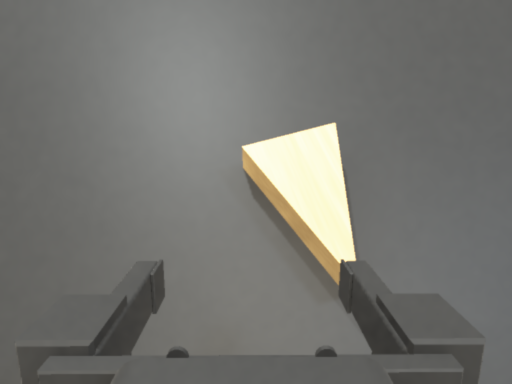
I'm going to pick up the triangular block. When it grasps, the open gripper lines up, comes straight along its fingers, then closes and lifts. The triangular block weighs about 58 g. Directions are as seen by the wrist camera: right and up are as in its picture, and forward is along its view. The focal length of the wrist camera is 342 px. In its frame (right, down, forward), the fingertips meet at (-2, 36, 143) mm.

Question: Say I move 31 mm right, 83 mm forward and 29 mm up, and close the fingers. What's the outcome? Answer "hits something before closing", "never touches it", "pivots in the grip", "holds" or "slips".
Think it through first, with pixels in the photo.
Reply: Open fingertips: (244, 202) and (355, 202)
Their height above the table: 12 mm
Way in: clear.
The fingers overlap it by 26 mm from their tips.
Width at the pads: 43 mm
Once gripped, the pads press on it about 15° from head-on.
Weight: about 58 g
Center of mass: (306, 187)
The pads can hold that.
Answer: holds
